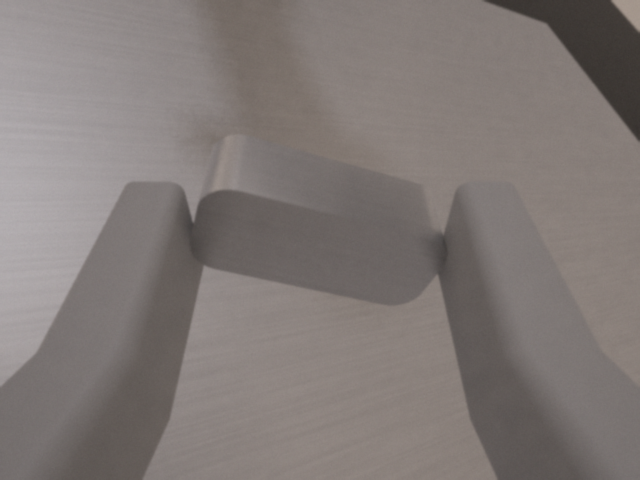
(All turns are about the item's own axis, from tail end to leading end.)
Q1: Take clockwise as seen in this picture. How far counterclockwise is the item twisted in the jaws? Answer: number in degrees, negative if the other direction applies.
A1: -19
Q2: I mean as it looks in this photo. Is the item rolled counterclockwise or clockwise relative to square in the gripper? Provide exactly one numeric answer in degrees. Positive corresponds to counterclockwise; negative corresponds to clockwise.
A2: -19
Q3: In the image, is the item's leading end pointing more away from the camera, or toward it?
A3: away
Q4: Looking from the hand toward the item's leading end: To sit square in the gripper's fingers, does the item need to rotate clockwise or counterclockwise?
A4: counterclockwise
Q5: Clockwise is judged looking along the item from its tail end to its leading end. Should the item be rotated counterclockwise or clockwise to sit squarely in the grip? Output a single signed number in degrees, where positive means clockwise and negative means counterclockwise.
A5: -19
